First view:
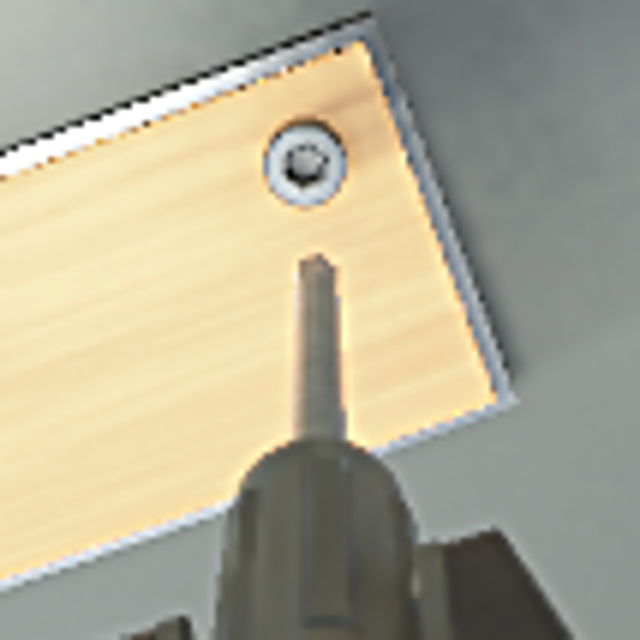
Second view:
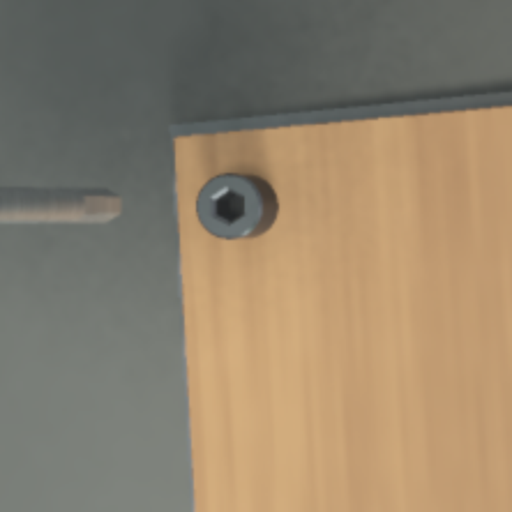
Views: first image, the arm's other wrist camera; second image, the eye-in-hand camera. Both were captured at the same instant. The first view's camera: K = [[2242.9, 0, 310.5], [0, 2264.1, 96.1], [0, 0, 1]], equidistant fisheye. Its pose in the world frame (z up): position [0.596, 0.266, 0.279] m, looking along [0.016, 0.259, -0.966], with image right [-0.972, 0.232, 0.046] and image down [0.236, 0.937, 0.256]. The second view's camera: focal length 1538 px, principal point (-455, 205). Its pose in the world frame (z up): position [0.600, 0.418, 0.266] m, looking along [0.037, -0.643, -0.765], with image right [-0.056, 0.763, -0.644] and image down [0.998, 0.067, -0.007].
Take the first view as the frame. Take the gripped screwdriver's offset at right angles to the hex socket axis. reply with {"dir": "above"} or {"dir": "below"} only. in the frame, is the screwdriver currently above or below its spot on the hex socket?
{"dir": "below"}

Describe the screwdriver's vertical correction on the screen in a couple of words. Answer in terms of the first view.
Move it up

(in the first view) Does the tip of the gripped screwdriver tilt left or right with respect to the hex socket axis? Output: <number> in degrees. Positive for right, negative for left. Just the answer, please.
0

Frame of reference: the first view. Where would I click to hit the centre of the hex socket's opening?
(305, 166)

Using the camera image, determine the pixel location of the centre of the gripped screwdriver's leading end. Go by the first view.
(316, 273)

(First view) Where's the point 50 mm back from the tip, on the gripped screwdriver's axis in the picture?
(317, 405)

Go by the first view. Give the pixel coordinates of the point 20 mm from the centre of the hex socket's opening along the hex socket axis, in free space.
(304, 196)

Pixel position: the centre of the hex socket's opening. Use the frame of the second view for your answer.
(227, 206)

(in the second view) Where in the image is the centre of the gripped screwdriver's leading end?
(107, 205)

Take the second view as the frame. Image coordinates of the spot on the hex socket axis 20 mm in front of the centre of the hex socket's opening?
(167, 206)

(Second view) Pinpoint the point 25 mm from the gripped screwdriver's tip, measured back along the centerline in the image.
(7, 205)

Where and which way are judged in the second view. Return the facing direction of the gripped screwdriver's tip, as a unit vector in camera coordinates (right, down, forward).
[0.74, 0.00, 0.67]

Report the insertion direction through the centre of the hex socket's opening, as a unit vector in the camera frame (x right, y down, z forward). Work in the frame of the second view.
[0.74, 0.00, 0.67]

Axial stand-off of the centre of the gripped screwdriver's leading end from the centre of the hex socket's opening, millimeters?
45 mm

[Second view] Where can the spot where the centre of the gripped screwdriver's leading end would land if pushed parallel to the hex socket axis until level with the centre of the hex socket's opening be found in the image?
(252, 205)

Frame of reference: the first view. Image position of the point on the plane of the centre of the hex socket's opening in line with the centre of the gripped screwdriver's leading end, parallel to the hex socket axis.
(315, 195)

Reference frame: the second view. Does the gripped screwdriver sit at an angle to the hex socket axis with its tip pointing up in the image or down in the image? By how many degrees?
0 deg
